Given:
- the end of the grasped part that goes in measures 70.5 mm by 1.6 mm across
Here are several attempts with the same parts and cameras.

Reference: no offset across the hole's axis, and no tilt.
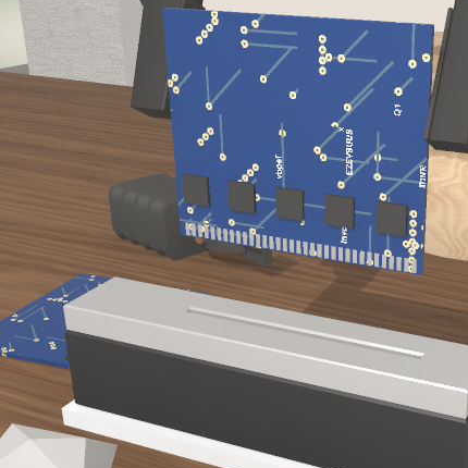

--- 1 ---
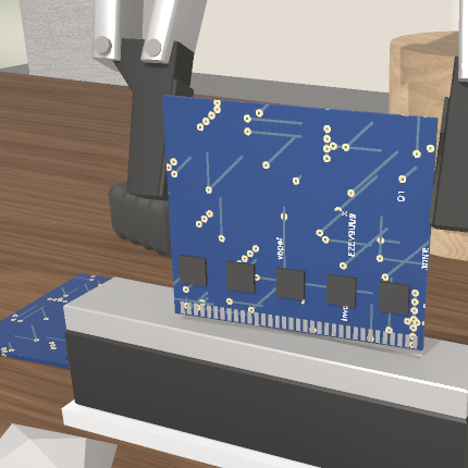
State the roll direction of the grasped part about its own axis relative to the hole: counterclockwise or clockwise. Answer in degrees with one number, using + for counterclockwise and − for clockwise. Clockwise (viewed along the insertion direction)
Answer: 6.4

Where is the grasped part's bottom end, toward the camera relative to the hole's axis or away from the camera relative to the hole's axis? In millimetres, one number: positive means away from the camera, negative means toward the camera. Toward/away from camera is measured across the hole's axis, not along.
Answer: -4

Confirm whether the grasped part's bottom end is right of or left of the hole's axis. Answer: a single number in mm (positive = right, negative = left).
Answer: -1

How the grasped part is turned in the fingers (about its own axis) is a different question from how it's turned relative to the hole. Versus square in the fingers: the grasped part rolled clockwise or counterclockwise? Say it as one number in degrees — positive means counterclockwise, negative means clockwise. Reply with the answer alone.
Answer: 0.0

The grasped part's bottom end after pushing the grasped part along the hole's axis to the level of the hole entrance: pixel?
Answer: [295, 337]

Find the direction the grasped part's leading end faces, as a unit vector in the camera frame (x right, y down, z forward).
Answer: [-0.03, 0.92, 0.39]

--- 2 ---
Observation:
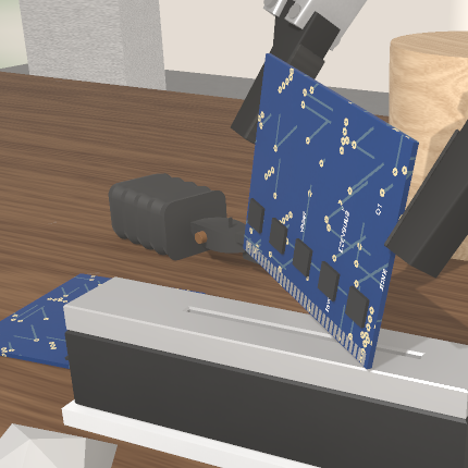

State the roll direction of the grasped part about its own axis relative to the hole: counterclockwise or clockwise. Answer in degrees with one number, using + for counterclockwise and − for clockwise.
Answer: -34.0

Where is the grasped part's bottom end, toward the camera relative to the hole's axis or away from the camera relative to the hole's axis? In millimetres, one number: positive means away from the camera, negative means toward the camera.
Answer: 7

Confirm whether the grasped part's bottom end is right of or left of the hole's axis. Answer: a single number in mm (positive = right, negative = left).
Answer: 1

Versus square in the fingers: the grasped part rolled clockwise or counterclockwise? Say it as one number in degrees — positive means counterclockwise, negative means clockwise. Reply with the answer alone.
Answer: -0.5

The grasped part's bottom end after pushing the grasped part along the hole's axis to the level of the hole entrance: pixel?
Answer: [301, 320]

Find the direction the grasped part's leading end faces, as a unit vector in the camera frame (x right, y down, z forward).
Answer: [-0.17, 0.87, 0.47]

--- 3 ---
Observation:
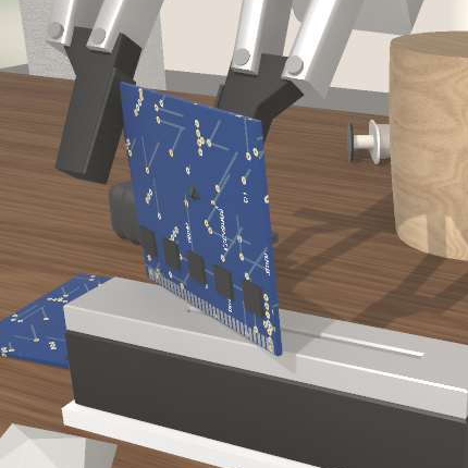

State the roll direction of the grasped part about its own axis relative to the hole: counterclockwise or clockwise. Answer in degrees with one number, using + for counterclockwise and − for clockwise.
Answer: -27.3

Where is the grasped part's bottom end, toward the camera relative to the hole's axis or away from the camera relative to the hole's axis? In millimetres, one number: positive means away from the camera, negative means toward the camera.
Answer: 11

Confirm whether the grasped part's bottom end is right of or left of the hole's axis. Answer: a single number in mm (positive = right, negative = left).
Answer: -24

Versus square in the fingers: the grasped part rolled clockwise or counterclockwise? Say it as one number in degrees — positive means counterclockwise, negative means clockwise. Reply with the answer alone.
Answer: -27.0

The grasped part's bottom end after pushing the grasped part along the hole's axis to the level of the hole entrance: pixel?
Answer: [208, 318]

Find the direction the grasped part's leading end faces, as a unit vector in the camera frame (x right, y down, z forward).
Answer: [0.04, 0.90, 0.44]
